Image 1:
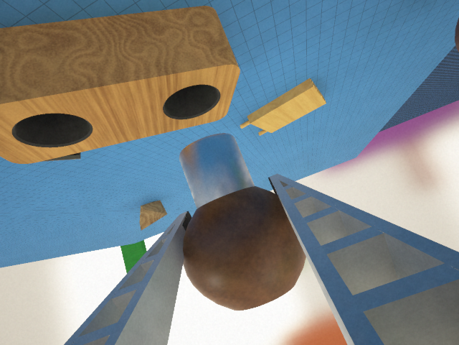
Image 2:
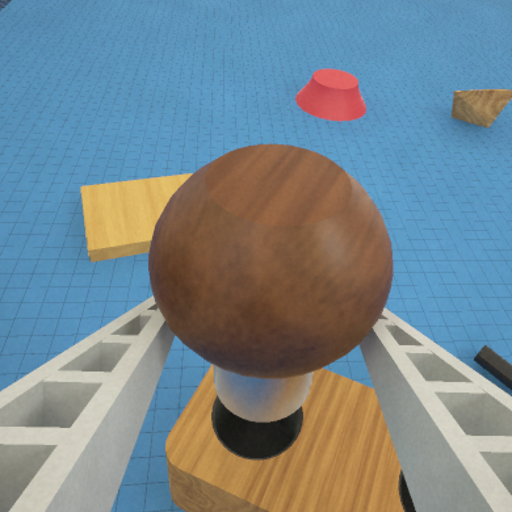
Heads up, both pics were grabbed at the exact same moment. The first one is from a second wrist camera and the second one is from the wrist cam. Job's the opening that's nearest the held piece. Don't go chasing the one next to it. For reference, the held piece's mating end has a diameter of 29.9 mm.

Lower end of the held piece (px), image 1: x=206, y=147
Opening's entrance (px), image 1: x=192, y=103
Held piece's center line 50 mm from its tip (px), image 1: x=243, y=243
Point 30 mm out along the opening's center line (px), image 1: x=209, y=153
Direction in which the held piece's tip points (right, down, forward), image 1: [-0.36, -0.91, 0.20]
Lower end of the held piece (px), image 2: x=263, y=378
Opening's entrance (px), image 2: x=257, y=413
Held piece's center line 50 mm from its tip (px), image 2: x=272, y=260
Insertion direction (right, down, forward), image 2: [-0.13, 0.75, 0.64]
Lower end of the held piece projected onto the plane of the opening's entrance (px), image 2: x=256, y=421
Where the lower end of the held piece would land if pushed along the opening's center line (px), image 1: x=190, y=100
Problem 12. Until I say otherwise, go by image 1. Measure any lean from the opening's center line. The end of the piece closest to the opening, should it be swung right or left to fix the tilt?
It should be swung right.
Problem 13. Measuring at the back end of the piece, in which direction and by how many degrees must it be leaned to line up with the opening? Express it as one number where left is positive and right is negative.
+2°
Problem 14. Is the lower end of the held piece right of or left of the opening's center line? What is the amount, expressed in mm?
0 mm
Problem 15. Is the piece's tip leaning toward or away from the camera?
It's leaning toward the camera.
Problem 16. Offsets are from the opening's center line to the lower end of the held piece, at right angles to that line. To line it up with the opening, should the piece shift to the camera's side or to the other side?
the other side
